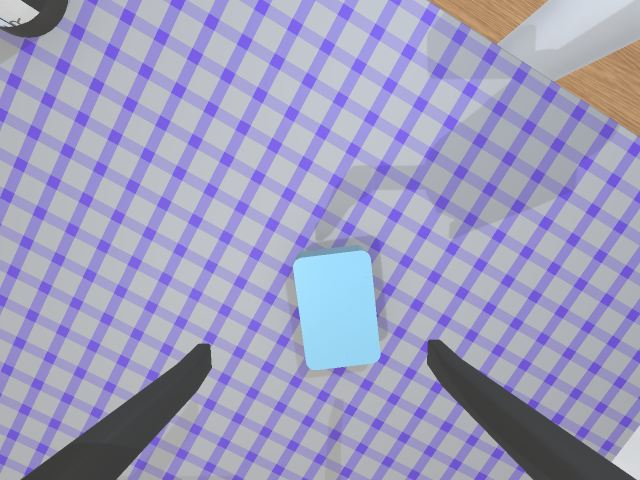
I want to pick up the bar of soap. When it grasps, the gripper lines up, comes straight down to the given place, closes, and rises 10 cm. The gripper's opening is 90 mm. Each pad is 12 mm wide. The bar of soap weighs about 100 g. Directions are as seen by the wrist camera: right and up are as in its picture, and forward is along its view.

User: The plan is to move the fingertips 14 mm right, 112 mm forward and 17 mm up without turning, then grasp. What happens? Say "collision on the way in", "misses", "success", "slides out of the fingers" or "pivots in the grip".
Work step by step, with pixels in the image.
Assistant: Open fingertips: (279, 281) and (395, 279)
Their height above the table: 11 mm
Way in: clear.
The fingers overlap it by 15 mm from their tips.
Width at the pads: 56 mm
Once gripped, the pads press on it head-on.
Weight: about 100 g
Center of mass: (336, 305), 20 mm horizontally from the middle of where it's gripped
The pads can hold that.
Answer: success

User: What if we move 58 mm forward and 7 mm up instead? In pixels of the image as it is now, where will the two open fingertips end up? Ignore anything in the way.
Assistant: (244, 309) and (394, 306)

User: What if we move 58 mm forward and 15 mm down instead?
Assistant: (244, 344) and (394, 342)
